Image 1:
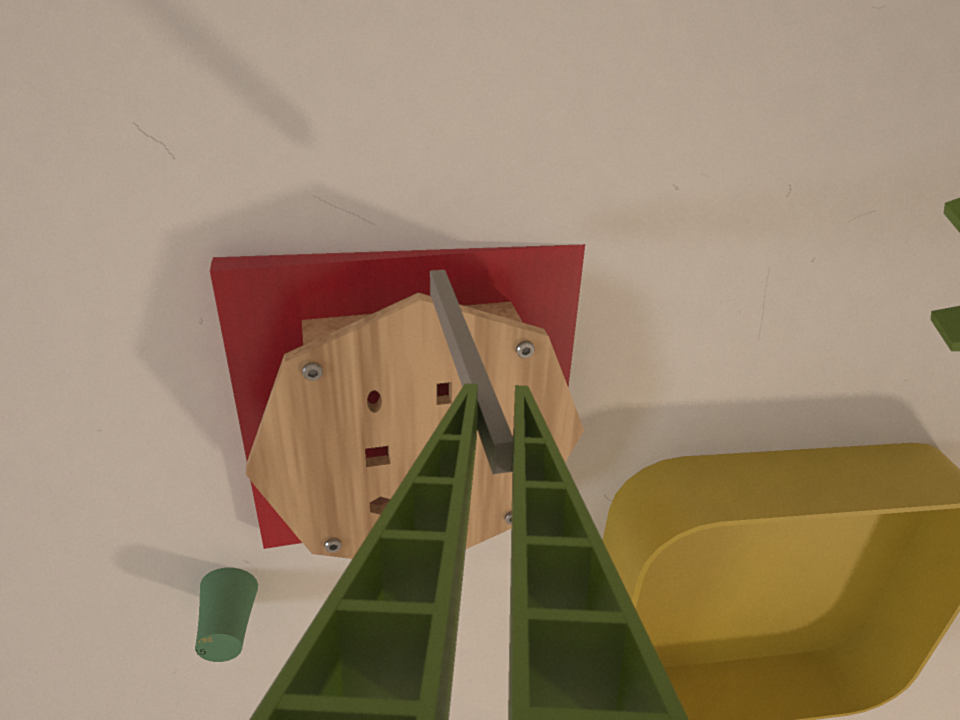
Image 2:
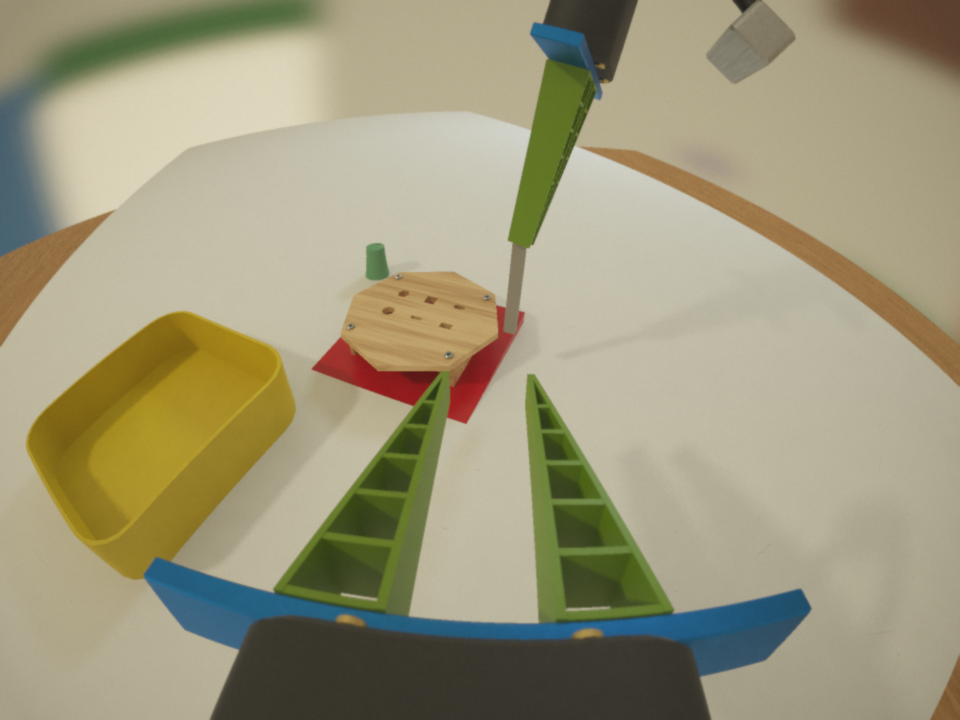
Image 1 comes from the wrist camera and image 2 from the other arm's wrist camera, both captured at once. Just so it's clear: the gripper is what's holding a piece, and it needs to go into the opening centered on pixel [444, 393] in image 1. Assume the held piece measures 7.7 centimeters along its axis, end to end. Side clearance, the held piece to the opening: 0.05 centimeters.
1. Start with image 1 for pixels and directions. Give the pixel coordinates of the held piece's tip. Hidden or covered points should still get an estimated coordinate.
(437, 281)
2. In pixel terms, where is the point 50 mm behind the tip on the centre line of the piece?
(474, 380)
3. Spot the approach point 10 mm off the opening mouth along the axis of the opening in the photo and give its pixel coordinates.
(450, 412)
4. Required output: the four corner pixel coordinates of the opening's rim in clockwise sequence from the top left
(436, 383), (452, 381), (451, 403), (436, 405)
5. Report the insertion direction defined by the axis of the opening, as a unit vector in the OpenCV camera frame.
[-0.23, -0.54, 0.81]
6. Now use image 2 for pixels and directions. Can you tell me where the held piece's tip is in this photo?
(509, 331)
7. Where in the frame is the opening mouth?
(445, 325)
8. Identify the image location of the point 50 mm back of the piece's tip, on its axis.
(517, 262)
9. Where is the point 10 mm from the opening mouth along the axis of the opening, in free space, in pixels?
(445, 313)
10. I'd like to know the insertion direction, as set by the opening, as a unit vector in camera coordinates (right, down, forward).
[-0.02, 0.72, 0.69]
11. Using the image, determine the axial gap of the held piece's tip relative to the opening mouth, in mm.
6.4 mm
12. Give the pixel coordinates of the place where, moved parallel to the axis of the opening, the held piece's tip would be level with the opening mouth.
(509, 339)
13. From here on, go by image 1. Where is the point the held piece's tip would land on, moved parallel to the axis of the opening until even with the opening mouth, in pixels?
(433, 271)
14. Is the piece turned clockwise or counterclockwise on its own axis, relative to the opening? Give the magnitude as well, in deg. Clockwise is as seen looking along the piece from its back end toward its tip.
0°
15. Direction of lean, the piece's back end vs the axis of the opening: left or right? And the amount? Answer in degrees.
Left, 1°
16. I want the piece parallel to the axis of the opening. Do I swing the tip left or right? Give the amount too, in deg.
Left, 1°
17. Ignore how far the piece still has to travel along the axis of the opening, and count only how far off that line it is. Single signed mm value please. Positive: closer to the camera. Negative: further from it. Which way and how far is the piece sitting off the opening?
41.9
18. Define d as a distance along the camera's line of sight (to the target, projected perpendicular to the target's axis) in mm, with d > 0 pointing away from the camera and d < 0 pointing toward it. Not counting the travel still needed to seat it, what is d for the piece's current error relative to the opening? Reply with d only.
-41.9
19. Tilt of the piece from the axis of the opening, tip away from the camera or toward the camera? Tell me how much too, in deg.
Away, 1°
